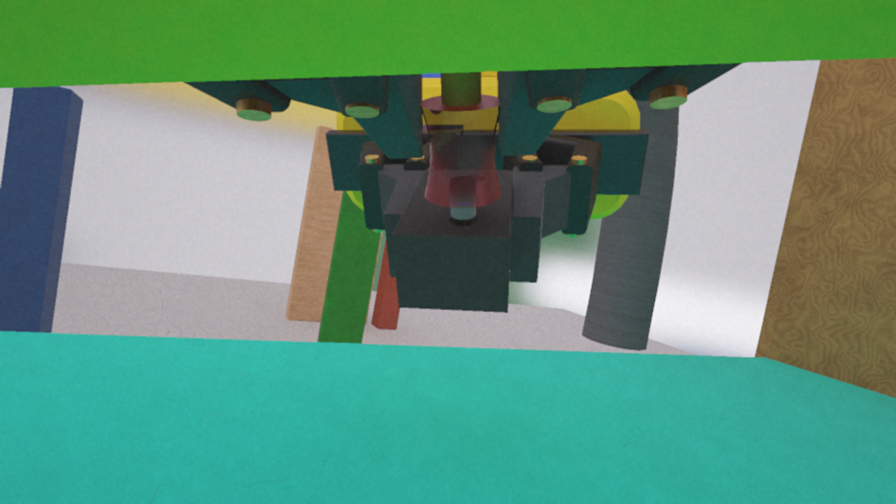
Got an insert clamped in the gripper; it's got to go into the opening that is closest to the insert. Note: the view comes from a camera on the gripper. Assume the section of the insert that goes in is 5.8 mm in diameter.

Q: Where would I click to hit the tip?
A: [463, 214]
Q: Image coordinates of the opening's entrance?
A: [463, 220]
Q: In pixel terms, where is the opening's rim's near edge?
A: [463, 226]
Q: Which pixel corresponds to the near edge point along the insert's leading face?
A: [463, 219]
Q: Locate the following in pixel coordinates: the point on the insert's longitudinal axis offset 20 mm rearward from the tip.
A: [461, 126]
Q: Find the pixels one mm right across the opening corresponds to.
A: 4.4
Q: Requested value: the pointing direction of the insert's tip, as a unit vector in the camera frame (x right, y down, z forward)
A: [0.03, 0.88, 0.47]
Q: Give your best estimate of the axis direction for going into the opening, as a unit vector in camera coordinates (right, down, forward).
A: [0.04, 0.88, 0.47]
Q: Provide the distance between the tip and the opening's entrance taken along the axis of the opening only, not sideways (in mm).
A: 1.4 mm
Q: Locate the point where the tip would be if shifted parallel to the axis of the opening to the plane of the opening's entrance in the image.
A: [463, 220]
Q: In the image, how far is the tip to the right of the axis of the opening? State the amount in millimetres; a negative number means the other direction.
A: 0.0
